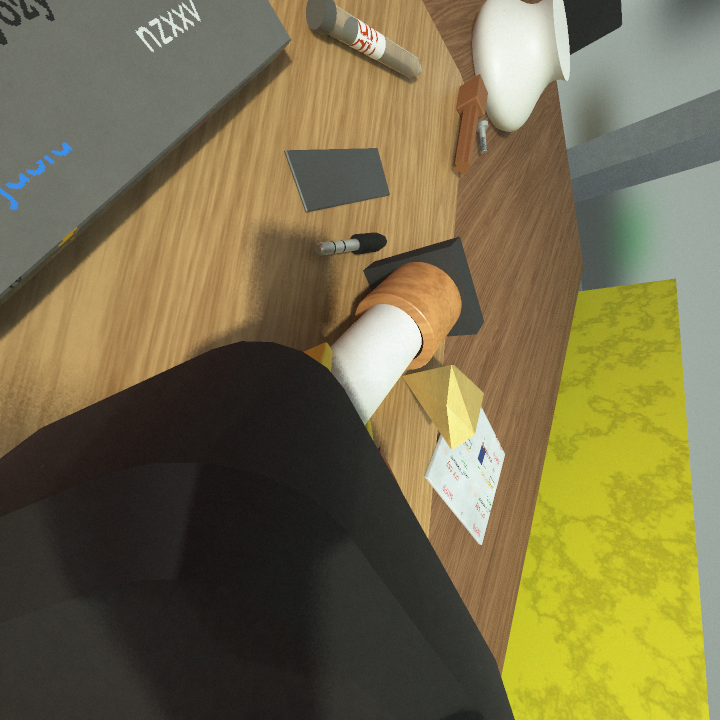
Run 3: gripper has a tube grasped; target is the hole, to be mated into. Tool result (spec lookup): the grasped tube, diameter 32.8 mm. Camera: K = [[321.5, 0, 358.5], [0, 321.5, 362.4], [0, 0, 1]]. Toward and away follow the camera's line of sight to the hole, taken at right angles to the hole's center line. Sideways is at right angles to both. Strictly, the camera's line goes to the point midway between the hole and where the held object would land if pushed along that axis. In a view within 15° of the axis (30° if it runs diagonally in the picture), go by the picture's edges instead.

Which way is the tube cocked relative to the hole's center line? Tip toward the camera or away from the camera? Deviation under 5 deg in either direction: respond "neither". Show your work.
Tip at (391, 332)
30 mm back along its center line: (359, 370)
If it were straight, that would be at (359, 369)
The difference has a component of 0.2 px away from the camera
At about 1.3 px/mm, that's 0.2 / 1.3 = 0.2 mm
Its back end leans asin(0.2 / 30) = 0° that way
So: neither
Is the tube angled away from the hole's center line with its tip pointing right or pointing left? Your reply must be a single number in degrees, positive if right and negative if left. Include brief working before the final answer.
Tip at (391, 332)
30 mm back along its center line: (359, 370)
If it were straight, that would be at (359, 369)
The difference has a component of 0.5 px right
At about 2.24 px/mm, that's 0.5 / 2.24 = 0.2 mm
Its back end leans asin(0.2 / 30) = 0° that way
So: 0
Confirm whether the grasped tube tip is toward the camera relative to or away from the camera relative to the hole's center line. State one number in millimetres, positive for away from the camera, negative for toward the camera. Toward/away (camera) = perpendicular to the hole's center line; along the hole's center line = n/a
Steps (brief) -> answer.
Tip at (391, 332), hole at (392, 334)
Gap along the axis ≈ 0.3 mm
Pushed straight in, it lands at (391, 332)
Its miss has a component of 1.2 px toward the camera
Scale that way ≈ 1.4 px/mm
Offset = 1.2 / 1.4 = 0.9 mm
So: -0.9
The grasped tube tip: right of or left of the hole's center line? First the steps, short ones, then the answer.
Tip at (391, 332), hole at (392, 334)
Gap along the axis ≈ 0.3 mm
Pushed straight in, it lands at (391, 332)
Its miss has a component of 1.8 px left
Scale that way ≈ 1.99 px/mm
Offset = 1.8 / 1.99 = 0.9 mm
So: Left
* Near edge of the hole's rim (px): (409, 315)
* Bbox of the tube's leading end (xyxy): [363, 303, 421, 358]
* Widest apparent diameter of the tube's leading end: 65 px
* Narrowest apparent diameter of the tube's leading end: 46 px
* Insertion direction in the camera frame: [0.54, -0.60, 0.59]
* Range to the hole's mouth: 16.3 cm
